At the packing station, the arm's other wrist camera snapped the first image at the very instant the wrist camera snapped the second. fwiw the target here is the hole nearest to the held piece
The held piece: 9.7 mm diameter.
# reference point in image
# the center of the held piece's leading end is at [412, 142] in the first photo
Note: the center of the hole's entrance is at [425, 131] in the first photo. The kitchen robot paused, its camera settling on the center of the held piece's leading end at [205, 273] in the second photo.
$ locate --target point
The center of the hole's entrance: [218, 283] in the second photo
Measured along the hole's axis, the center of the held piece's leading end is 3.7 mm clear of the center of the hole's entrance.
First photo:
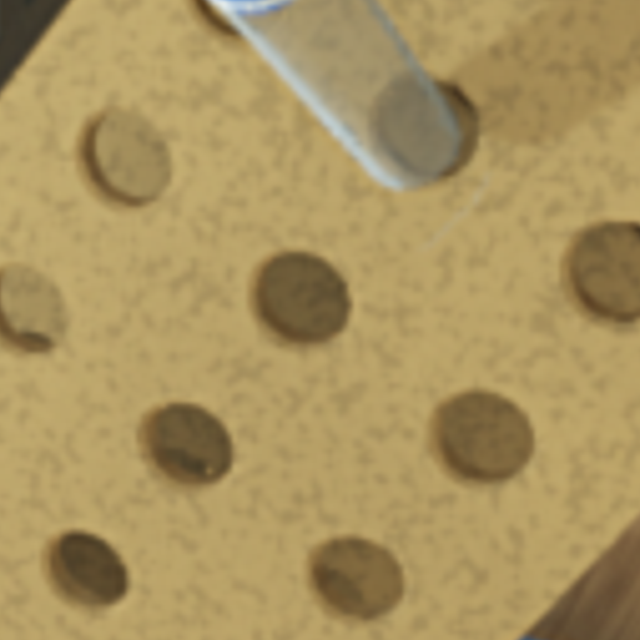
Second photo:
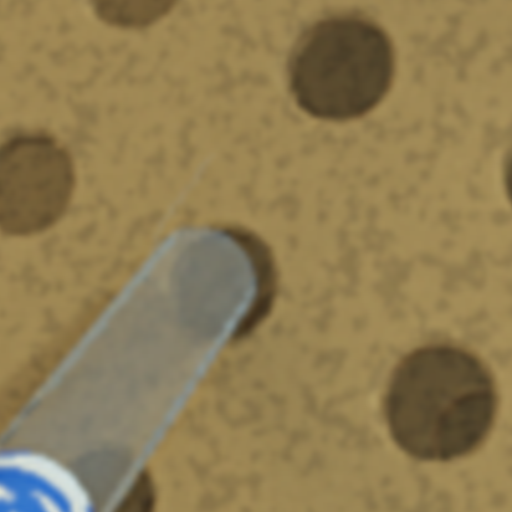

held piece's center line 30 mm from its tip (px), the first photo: [324, 30]
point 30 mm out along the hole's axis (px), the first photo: [310, 235]
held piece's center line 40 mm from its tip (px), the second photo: [57, 473]
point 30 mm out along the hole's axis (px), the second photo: [91, 197]
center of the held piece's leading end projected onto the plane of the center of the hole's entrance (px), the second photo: [219, 282]
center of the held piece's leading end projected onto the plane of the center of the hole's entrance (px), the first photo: [424, 131]
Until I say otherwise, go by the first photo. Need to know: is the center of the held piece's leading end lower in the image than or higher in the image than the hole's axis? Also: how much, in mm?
lower, 0.1 mm
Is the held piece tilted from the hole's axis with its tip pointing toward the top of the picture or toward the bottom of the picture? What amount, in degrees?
down, 34°
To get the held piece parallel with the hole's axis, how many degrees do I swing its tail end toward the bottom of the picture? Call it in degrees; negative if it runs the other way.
34
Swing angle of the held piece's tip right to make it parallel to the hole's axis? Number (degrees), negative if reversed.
0
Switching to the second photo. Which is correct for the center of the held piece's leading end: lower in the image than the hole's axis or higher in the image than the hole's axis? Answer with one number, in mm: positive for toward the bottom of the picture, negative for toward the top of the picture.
-0.1
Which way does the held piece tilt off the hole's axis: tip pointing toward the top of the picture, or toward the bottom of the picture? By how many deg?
up, 34°
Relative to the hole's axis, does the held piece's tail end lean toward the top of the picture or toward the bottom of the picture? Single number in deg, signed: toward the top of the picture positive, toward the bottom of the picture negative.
-34
